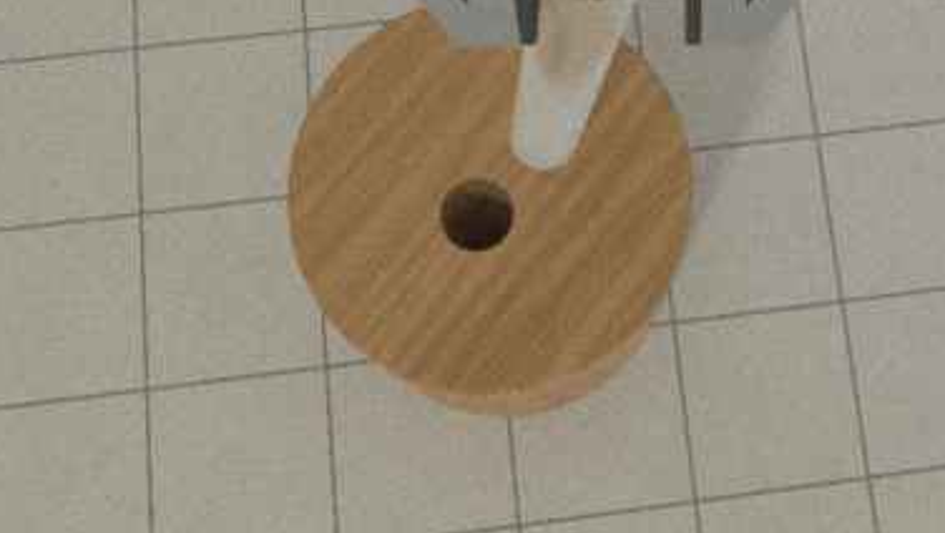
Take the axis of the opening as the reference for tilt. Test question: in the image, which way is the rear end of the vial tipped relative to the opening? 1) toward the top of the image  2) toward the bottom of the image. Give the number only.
2
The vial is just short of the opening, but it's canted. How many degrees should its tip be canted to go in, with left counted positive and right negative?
-3.8°
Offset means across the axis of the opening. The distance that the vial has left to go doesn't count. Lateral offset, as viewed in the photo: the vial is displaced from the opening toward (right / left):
Right
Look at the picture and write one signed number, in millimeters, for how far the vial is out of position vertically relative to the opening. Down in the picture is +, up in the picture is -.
-7.8 mm
